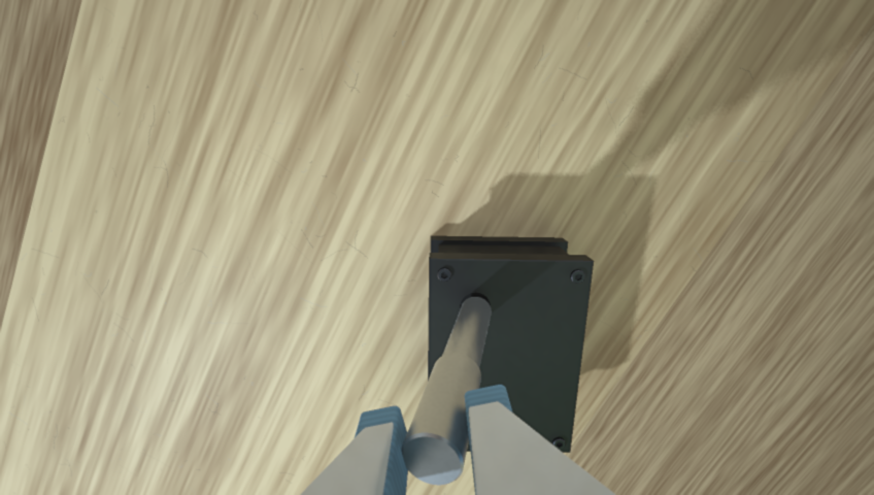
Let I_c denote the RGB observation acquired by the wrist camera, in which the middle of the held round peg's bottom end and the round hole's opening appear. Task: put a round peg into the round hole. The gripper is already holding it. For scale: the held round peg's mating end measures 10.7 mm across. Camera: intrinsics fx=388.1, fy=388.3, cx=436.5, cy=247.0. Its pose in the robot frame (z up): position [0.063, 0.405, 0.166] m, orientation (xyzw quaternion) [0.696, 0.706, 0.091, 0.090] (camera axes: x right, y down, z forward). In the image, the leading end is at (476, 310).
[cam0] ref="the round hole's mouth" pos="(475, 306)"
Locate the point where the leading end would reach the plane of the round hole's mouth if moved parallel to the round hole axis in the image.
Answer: (475, 306)
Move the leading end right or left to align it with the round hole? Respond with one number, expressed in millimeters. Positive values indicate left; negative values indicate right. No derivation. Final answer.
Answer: 0.0
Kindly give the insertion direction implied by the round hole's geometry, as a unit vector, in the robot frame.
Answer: [0.00, 0.00, -1.00]
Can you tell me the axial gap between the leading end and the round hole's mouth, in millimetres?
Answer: 3.4
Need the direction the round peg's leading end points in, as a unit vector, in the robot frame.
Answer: [-0.06, 0.23, -0.97]
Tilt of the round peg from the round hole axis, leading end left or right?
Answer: Right
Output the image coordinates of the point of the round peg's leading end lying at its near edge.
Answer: (472, 296)
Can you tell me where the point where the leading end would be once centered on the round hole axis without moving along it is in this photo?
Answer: (476, 310)
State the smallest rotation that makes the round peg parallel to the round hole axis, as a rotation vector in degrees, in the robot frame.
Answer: [-13, -3, 0]
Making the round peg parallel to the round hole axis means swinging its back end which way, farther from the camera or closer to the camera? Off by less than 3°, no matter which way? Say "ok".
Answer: ok
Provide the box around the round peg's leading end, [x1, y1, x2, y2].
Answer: [461, 296, 491, 324]
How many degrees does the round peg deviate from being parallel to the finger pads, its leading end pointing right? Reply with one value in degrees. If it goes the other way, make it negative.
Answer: 14
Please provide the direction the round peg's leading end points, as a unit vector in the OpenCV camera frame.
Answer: [0.23, -0.30, 0.93]
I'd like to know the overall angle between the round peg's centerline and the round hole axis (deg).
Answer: 14
